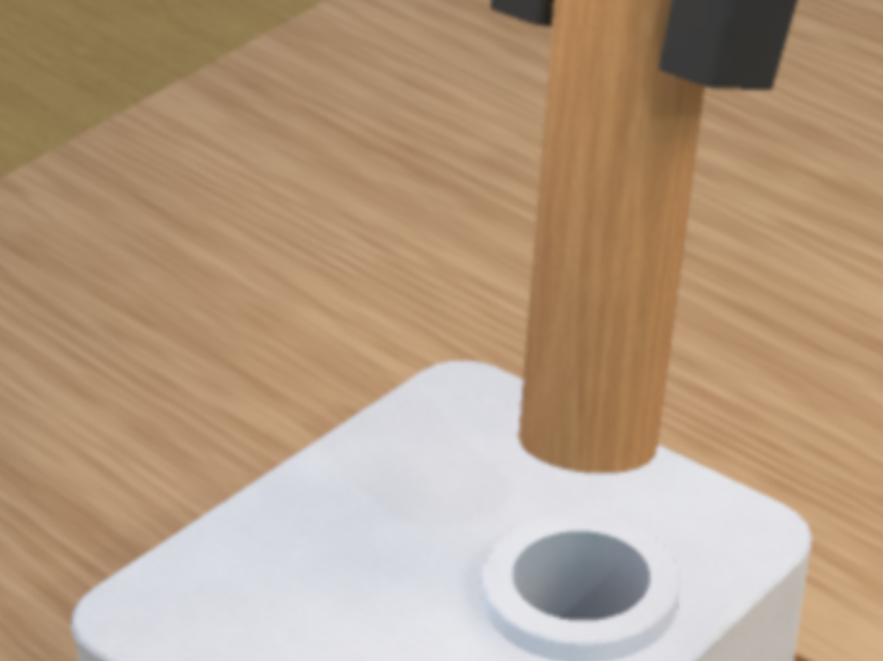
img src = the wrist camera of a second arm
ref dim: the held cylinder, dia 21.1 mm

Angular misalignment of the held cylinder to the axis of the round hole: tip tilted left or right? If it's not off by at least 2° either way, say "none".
left

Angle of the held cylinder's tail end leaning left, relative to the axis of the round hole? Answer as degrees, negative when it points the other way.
-4

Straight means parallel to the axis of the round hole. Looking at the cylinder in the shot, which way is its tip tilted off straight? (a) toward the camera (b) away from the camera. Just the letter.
a

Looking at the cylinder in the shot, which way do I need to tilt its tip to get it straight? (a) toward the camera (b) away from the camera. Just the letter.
b

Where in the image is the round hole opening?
(581, 574)

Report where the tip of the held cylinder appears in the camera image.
(587, 442)

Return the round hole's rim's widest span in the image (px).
139 px

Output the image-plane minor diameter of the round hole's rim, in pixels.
90 px

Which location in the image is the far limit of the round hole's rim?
(583, 530)

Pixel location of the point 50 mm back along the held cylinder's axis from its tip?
(623, 107)

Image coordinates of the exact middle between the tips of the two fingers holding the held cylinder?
(628, 48)

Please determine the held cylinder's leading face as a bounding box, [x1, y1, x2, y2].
[517, 412, 656, 474]

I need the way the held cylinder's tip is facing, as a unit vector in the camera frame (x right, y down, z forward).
[-0.12, 0.83, 0.55]

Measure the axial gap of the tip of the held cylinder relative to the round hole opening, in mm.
26.2 mm

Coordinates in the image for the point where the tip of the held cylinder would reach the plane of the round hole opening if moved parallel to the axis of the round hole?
(583, 574)

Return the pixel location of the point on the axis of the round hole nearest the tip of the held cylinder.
(585, 442)

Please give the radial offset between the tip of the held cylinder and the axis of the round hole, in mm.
0.3 mm
